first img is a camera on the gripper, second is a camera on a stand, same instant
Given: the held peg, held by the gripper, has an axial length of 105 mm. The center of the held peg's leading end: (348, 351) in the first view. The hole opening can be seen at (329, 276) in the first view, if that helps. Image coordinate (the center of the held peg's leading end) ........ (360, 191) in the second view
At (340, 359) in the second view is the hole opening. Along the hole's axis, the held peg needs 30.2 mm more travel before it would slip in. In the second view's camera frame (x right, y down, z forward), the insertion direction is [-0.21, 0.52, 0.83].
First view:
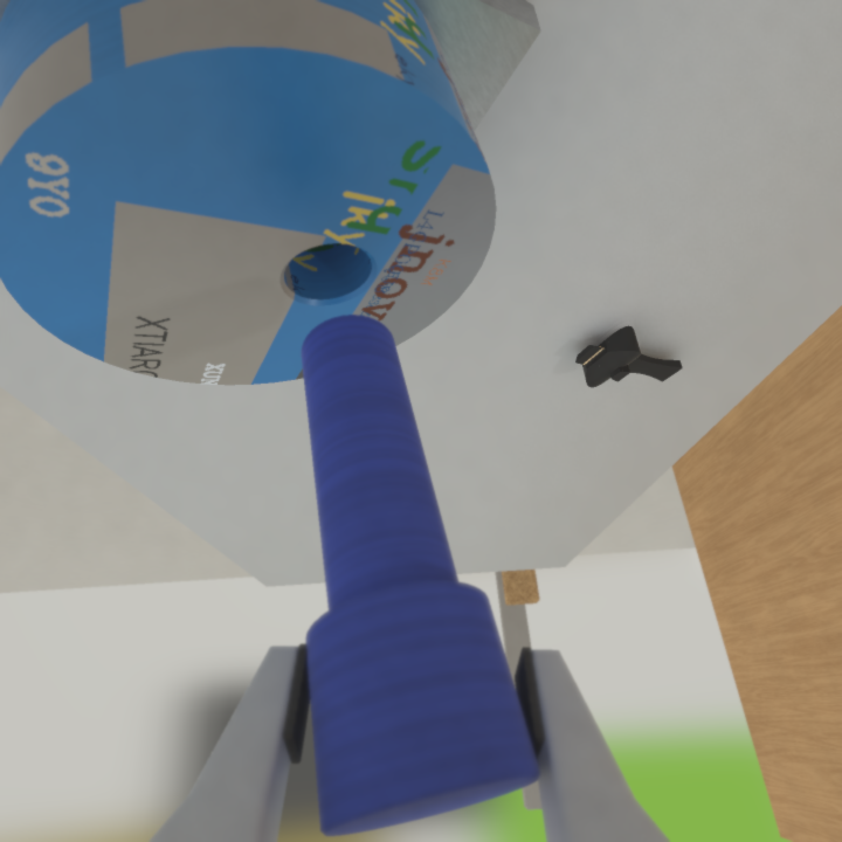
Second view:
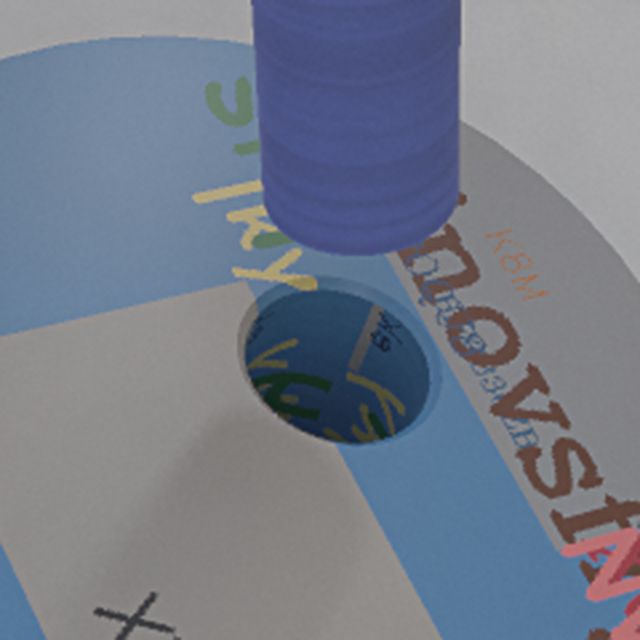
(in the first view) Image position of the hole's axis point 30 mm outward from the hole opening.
(349, 362)
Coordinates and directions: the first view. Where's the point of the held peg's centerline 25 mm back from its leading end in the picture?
(361, 420)
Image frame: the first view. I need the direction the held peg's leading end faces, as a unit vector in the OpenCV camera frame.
[-0.21, -0.76, 0.62]
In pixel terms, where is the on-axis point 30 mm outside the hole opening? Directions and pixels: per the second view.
(397, 221)
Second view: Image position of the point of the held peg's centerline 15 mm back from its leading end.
(358, 99)
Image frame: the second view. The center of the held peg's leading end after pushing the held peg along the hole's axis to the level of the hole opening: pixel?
(305, 332)
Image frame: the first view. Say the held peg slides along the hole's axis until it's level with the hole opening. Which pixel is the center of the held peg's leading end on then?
(327, 263)
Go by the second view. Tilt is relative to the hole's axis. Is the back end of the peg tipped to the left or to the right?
left
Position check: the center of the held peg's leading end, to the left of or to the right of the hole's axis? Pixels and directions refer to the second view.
left
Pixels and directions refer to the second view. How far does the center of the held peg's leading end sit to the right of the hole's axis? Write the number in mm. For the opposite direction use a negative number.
-6
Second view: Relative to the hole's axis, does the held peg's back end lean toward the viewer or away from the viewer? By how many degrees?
4° away
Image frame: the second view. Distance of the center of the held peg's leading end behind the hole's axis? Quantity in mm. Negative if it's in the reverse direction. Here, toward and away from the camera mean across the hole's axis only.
+2
